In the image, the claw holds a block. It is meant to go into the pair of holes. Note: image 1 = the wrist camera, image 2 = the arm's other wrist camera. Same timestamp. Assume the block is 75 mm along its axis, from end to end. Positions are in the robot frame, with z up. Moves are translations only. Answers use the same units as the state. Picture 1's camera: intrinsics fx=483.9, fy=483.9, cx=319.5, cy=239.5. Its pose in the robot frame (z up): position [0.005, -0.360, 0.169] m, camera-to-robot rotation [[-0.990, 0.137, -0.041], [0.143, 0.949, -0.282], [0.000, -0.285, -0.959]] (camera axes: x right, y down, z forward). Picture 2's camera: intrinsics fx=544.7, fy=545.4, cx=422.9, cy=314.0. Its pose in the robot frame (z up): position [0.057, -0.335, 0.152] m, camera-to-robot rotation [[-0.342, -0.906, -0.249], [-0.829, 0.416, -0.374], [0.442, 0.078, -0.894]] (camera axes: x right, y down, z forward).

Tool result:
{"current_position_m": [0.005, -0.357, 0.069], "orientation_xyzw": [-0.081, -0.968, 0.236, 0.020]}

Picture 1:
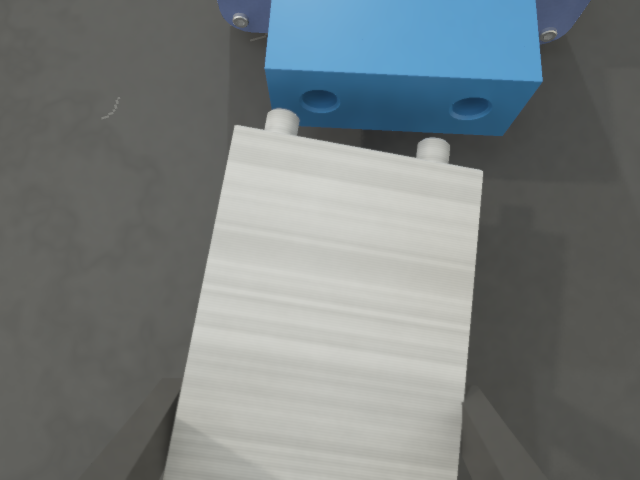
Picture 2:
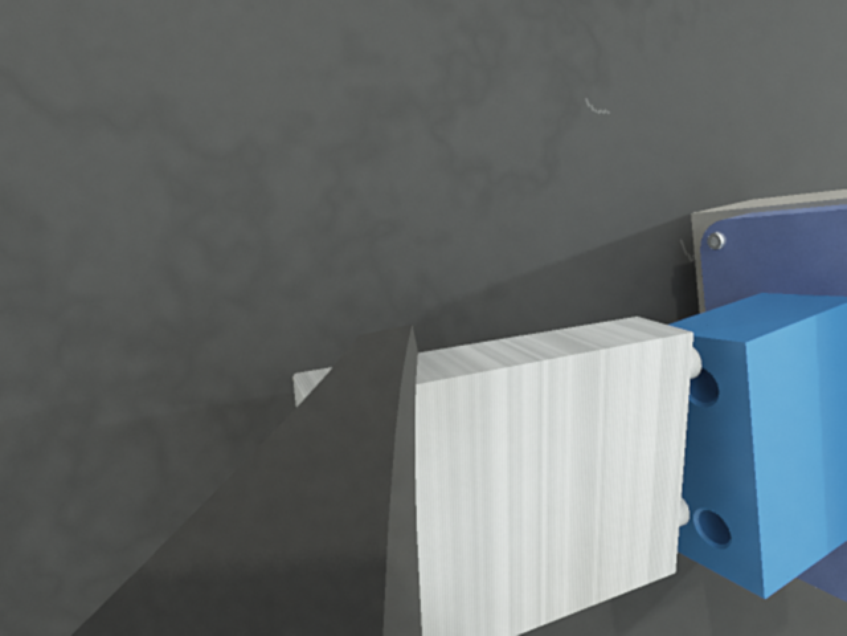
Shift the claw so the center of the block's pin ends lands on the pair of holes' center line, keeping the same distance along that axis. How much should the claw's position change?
[-0.007, 0.001, 0.000]

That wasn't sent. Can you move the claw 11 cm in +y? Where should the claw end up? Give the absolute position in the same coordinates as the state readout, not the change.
[0.005, -0.247, 0.069]
